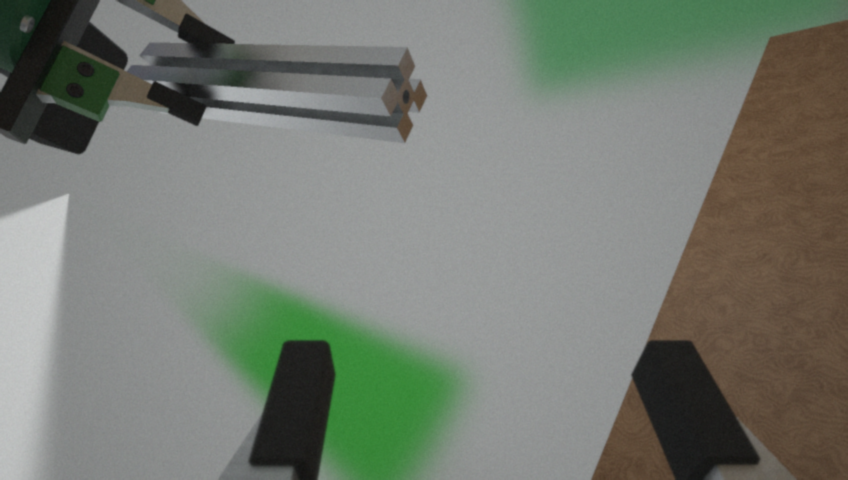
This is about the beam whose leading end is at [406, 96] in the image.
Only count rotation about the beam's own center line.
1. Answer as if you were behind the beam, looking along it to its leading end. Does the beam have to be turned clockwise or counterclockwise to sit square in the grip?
Clockwise

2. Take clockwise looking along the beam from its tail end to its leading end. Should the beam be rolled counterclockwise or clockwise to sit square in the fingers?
Clockwise

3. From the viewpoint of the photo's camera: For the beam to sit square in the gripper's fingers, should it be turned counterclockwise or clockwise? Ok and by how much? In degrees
10.5 degrees counterclockwise

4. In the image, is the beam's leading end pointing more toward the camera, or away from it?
Toward
